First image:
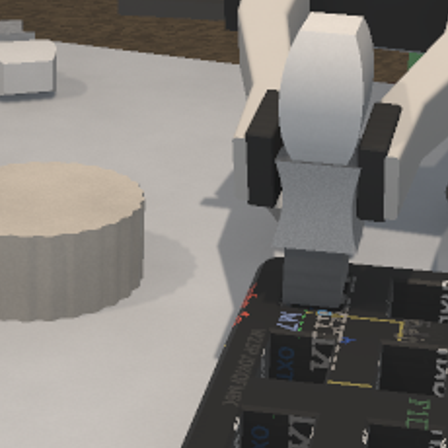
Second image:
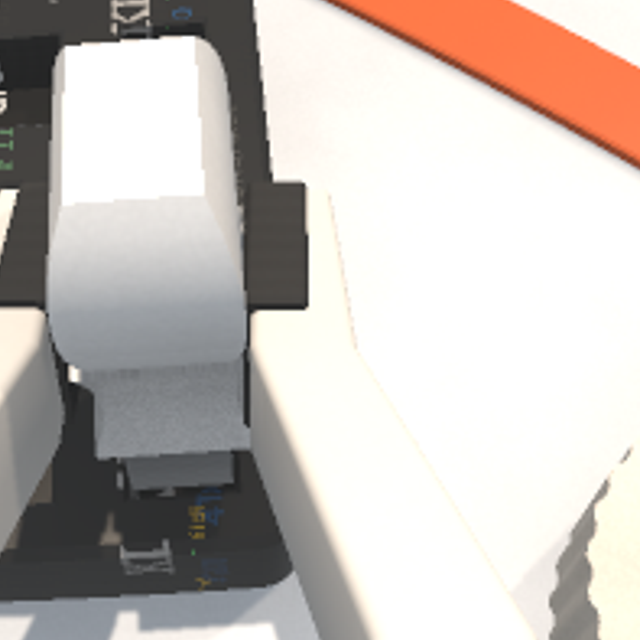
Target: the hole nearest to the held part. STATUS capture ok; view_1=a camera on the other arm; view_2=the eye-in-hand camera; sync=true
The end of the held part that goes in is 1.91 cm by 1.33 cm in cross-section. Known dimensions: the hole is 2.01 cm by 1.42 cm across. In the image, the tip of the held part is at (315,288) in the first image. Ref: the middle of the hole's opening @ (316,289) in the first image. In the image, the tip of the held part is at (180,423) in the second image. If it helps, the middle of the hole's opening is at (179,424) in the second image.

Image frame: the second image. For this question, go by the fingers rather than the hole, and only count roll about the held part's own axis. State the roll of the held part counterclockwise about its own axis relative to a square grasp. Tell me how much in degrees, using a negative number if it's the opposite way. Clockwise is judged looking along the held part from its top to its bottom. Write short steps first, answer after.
Across its bottom, its midline runs from (134,426) to (226,420)
Square in the fingers, that would run from (134,423) to (226,424)
So it's rolled about 5° counterclockwise
So: 5
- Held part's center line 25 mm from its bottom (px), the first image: (322,189)
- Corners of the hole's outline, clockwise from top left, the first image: (293,268), (350,274), (341,311), (280,304)
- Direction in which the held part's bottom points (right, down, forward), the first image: [-0.07, 0.96, 0.27]
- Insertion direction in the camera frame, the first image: [-0.07, 0.96, 0.27]
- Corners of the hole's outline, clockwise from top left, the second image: (125,362), (226,355), (235,489), (128,496)
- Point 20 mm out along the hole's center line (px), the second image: (167,354)
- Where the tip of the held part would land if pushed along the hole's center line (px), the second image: (180,424)
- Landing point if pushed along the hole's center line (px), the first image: (315,289)
